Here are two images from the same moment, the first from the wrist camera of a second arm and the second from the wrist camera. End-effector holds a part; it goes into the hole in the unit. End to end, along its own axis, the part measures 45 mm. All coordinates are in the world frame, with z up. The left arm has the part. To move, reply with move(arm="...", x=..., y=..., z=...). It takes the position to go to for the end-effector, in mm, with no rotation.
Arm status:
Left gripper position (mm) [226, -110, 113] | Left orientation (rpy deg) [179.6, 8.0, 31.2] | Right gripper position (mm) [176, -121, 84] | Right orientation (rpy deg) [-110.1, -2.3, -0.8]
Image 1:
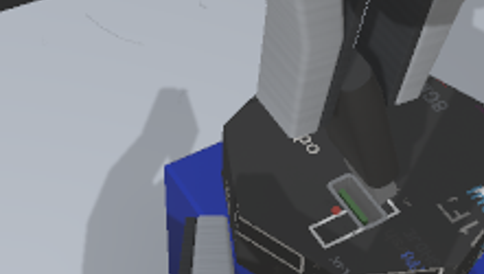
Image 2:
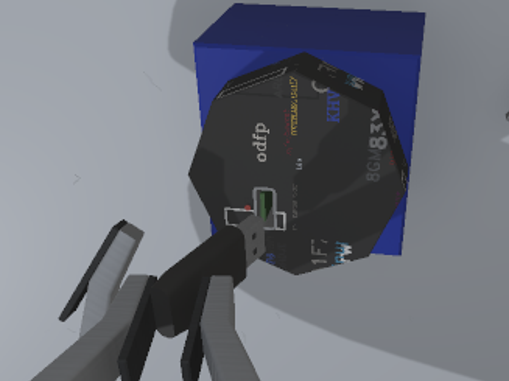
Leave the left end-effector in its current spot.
move(arm="left", x=226, y=-110, z=113)
